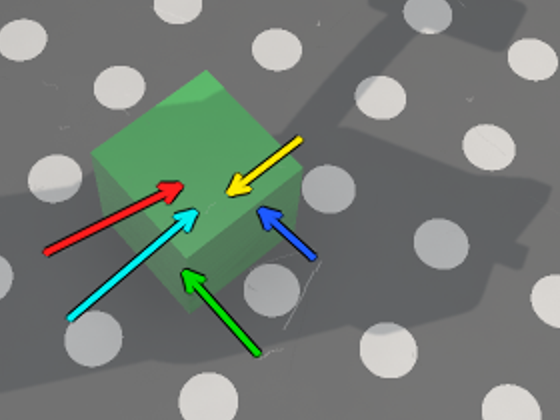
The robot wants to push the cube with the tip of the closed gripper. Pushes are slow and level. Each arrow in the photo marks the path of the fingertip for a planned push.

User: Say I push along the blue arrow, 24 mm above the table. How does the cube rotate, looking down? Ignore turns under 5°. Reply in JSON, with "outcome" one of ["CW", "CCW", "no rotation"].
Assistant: {"outcome": "CCW"}
